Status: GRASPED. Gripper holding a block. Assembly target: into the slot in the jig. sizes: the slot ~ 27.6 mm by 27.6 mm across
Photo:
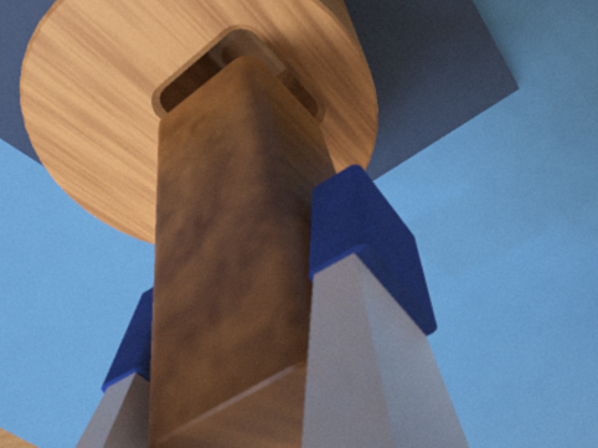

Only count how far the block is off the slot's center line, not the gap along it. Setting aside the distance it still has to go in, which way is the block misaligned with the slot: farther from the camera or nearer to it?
Farther

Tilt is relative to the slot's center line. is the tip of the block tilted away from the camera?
no

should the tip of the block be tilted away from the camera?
yes

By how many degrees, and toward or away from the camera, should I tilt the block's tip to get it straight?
2 degrees, away from the camera.

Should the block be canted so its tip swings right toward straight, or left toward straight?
Right

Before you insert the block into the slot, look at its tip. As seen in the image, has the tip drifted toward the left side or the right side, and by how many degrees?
The left side, 6 degrees

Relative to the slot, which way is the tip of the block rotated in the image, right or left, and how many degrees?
Left, 6 degrees

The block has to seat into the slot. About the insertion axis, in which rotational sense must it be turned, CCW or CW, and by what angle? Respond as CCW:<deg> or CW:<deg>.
CCW:2

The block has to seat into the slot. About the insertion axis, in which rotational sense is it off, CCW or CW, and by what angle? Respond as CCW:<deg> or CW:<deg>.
CW:2
